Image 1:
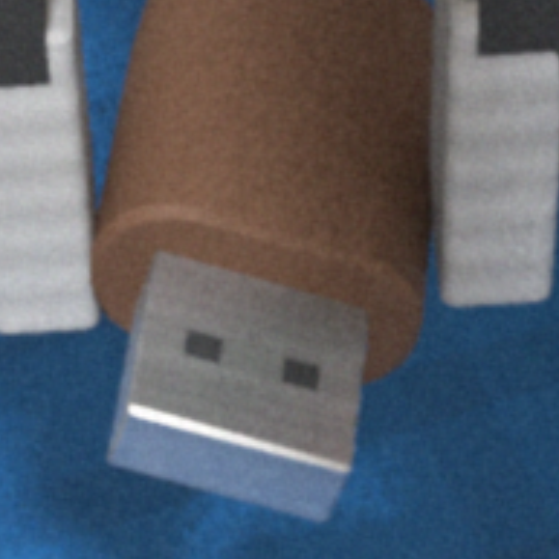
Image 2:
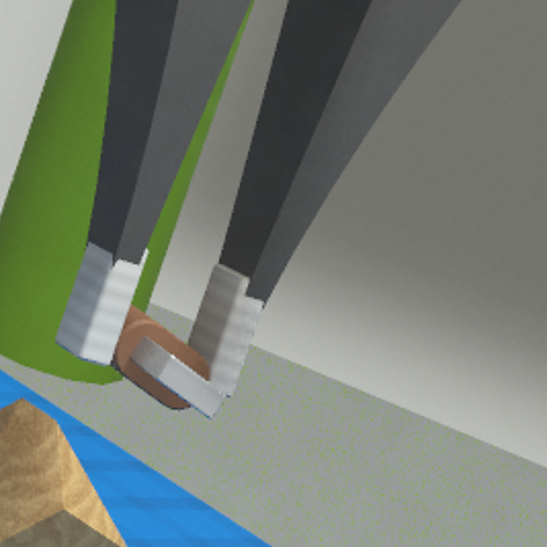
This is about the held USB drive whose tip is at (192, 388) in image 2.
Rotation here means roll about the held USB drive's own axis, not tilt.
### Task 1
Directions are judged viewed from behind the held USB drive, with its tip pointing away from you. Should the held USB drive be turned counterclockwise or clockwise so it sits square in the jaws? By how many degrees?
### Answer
18 degrees clockwise
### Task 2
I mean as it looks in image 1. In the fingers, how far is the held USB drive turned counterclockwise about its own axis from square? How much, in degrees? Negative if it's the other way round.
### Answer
-18
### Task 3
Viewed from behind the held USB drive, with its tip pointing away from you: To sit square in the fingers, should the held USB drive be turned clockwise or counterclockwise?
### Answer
clockwise
